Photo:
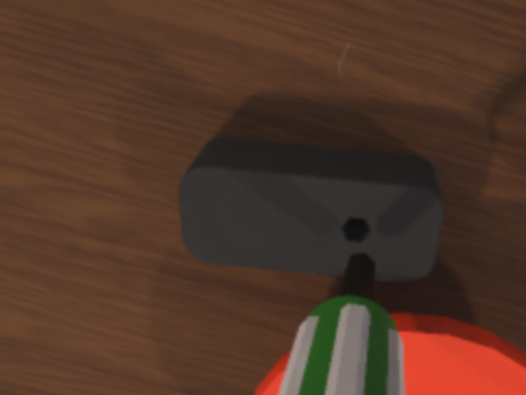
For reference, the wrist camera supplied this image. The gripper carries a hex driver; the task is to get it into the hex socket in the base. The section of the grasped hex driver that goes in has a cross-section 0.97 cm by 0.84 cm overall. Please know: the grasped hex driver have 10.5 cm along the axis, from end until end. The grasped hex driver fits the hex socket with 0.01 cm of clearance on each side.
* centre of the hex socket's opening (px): (356, 230)
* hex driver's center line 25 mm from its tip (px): (356, 297)
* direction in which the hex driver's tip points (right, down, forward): [0.10, -0.41, 0.90]
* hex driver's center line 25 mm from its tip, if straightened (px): (358, 309)
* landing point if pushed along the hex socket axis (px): (361, 245)
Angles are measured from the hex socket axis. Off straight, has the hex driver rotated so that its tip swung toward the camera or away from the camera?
Away from the camera
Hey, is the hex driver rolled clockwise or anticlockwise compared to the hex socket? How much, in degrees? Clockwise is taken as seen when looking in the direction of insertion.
19° anticlockwise
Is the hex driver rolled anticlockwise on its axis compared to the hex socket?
yes
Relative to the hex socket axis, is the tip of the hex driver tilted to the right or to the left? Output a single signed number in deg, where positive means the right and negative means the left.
+2
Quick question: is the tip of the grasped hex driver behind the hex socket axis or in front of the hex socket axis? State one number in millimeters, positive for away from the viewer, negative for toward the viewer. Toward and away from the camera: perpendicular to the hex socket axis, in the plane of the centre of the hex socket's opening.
+5.6
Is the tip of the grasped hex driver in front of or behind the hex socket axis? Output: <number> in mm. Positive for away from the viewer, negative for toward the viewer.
+5.6
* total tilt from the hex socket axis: 9°
